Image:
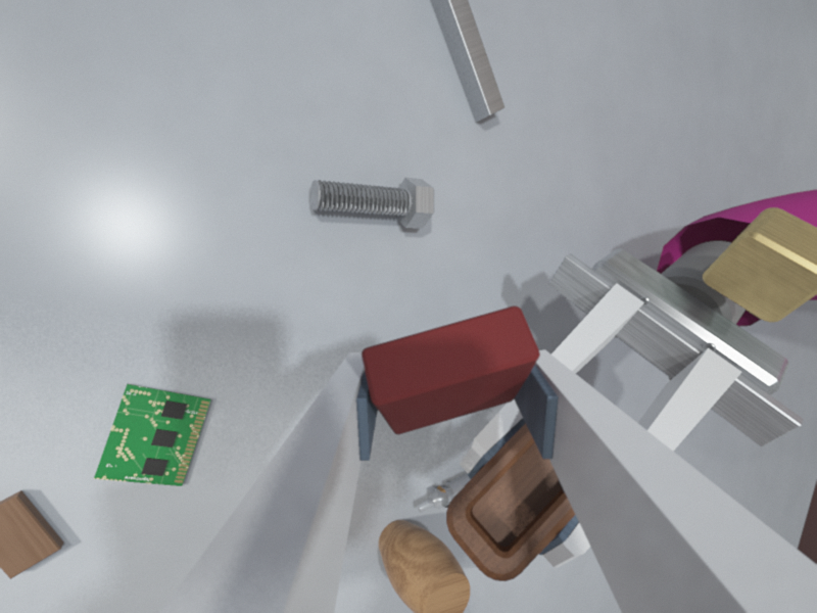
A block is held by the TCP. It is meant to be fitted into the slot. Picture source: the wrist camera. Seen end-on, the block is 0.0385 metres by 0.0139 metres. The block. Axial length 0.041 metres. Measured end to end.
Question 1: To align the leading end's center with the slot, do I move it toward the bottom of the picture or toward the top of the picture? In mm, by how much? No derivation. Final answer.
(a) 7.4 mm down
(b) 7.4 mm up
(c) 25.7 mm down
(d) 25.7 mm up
c
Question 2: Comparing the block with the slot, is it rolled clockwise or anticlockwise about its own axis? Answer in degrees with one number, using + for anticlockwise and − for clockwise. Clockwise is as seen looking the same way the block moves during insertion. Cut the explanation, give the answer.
-26.8
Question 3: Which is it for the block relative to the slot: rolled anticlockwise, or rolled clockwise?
Clockwise
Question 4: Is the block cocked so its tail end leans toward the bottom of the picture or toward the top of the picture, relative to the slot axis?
Up
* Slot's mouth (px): [531, 485]
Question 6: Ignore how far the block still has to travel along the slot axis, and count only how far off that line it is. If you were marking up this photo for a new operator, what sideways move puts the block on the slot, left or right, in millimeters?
Right, 23.1 mm
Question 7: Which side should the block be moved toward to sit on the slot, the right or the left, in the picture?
right
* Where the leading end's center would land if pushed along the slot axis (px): [452, 403]
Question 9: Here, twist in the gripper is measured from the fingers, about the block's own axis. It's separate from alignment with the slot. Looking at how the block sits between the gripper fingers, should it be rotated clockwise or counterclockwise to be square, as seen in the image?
Clockwise
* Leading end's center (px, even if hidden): [448, 397]
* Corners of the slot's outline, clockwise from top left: [556, 420], [597, 457], [504, 556], [466, 513]
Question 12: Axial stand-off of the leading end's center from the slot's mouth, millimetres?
Unclear from nearly end-on: roughly 1 to 16 mm. A look from the side would help.
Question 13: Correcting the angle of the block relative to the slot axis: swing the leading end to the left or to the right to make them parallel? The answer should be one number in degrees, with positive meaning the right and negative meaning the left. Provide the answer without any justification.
6.8
